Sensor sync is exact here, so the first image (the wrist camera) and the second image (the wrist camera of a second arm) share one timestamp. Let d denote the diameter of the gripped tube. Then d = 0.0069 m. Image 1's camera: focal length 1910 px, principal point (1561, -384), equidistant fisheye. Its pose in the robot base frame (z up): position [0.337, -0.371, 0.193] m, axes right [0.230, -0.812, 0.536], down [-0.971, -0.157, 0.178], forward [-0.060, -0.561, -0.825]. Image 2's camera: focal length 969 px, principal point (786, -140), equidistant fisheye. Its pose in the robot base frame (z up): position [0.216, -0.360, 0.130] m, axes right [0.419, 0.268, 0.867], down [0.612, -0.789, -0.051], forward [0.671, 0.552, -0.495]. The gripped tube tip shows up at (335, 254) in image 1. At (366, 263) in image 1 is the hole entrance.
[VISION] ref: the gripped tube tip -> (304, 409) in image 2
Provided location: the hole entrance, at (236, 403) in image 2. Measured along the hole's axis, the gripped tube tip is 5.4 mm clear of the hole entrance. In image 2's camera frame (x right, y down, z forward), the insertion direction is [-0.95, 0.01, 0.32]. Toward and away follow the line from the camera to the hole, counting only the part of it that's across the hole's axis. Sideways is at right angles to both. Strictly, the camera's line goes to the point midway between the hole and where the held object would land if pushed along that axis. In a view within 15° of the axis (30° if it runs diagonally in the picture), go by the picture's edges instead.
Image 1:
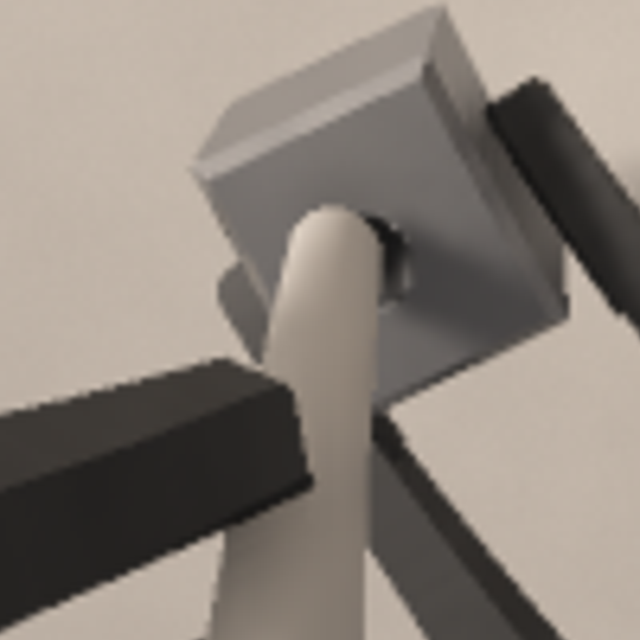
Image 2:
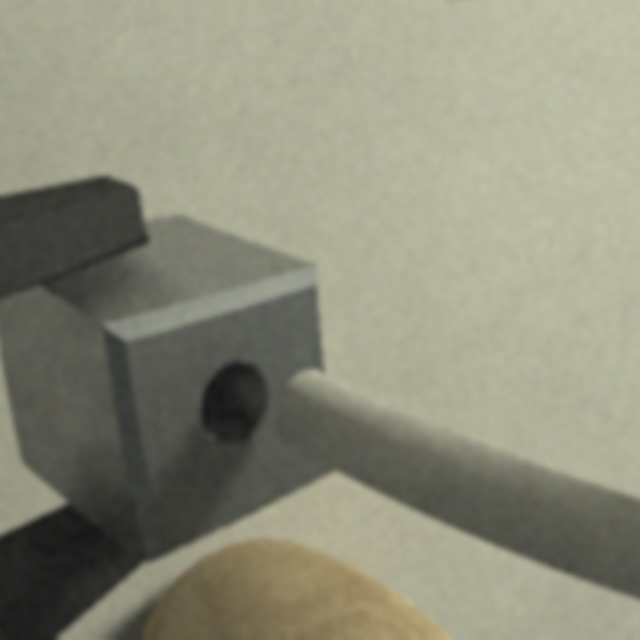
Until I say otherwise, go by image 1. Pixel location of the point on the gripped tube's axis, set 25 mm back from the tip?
(318, 369)

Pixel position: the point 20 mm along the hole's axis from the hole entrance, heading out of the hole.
(343, 358)

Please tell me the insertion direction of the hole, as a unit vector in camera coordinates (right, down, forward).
[-0.50, 0.01, 0.87]

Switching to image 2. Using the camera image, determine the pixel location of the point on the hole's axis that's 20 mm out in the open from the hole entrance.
(423, 489)

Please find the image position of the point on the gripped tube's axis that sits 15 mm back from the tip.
(453, 479)

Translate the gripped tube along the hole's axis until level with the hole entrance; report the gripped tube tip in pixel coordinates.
(260, 388)

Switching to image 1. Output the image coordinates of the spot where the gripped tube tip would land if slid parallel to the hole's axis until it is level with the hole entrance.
(342, 232)

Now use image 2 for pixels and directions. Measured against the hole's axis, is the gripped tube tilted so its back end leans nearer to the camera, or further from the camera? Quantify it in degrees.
further, 3°

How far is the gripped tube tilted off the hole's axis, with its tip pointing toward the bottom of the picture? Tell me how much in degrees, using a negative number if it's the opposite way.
-2

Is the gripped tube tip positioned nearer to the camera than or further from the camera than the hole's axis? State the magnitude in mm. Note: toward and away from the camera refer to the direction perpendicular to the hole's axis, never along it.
further, 1.9 mm

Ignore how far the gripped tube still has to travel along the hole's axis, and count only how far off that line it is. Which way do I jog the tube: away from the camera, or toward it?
toward

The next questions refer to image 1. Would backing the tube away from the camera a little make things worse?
No
